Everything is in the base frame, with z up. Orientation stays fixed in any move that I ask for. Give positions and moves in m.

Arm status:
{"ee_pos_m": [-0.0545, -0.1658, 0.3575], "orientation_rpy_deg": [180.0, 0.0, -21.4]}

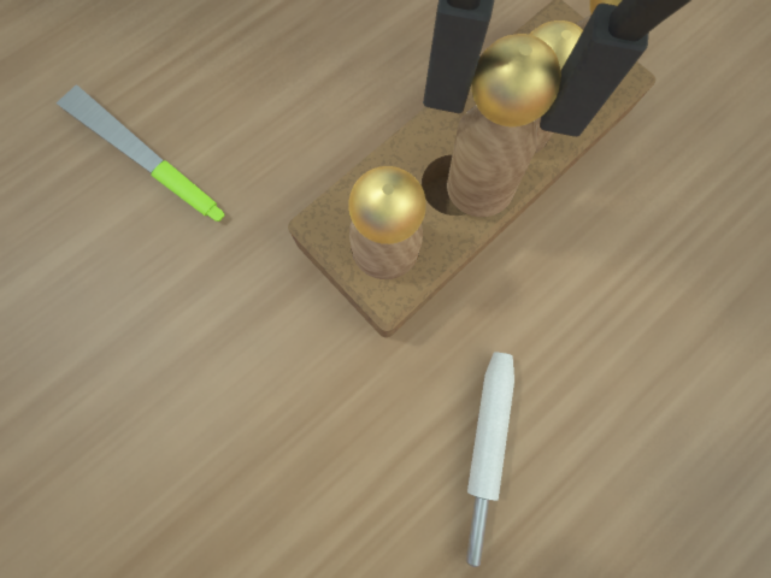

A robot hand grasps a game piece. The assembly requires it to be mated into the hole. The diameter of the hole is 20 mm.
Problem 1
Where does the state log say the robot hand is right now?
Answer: [-0.0545, -0.1658, 0.3575]
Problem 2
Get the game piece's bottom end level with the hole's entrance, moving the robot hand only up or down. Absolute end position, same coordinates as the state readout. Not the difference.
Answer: [-0.0545, -0.1658, 0.3557]
